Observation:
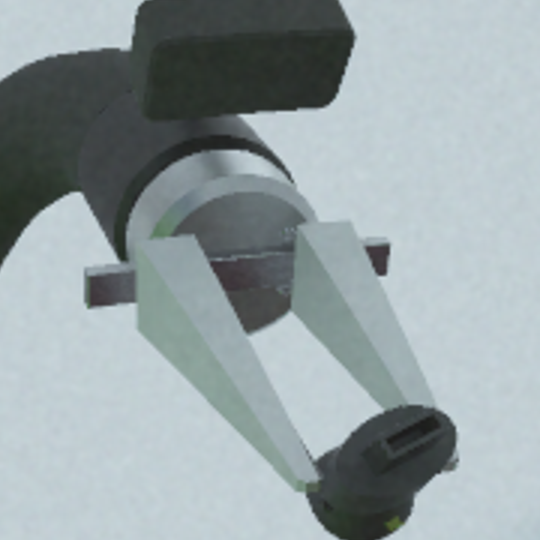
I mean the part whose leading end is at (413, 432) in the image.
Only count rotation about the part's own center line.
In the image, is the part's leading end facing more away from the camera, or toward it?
toward

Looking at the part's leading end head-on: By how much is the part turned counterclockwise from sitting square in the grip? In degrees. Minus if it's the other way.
18
